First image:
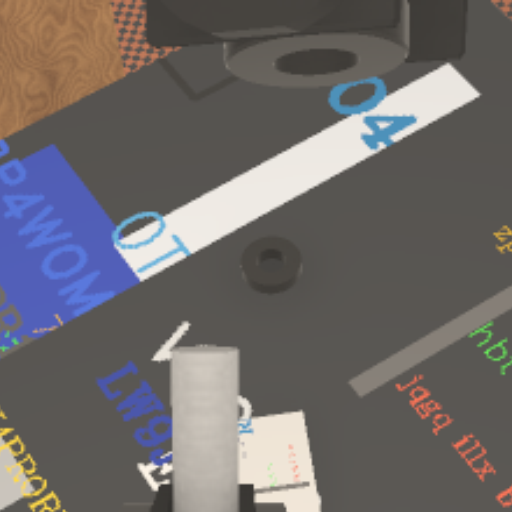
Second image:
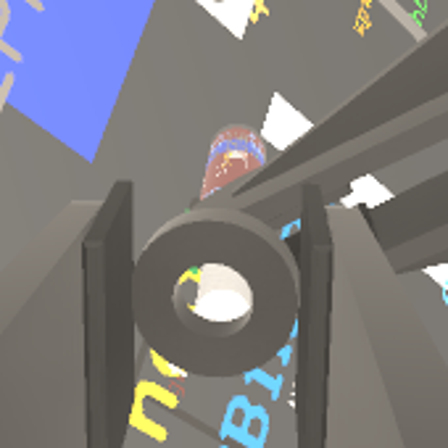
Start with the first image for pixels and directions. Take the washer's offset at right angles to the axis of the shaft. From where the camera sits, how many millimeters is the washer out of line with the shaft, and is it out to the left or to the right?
11 mm, to the right

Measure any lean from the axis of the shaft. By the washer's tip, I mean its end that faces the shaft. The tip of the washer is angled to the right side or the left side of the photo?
It is angled to the right side.

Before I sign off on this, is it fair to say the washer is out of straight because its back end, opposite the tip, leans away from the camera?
Yes

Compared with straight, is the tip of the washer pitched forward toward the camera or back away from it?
The tip is pitched forward toward the camera.

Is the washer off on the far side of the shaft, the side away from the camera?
No
